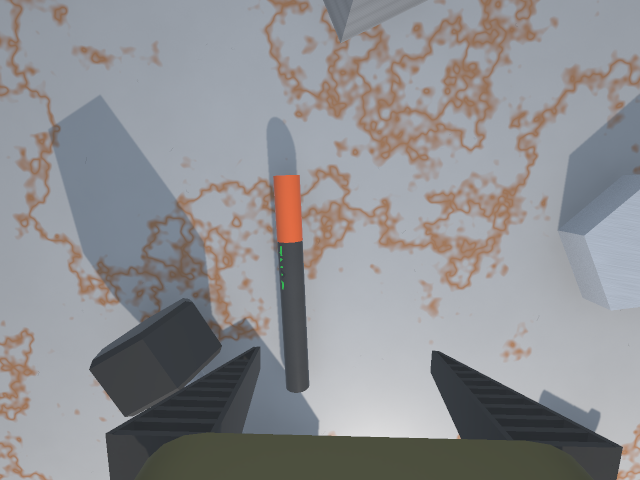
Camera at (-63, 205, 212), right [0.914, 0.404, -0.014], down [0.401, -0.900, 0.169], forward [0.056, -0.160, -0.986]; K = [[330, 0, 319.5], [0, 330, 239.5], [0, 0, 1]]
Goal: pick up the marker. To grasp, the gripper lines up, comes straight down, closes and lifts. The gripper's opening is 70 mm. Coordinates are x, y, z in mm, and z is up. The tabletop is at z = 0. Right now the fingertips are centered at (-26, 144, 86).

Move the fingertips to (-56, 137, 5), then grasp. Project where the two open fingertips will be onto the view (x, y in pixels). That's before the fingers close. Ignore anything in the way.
(238, 283) and (345, 285)

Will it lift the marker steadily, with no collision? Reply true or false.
true
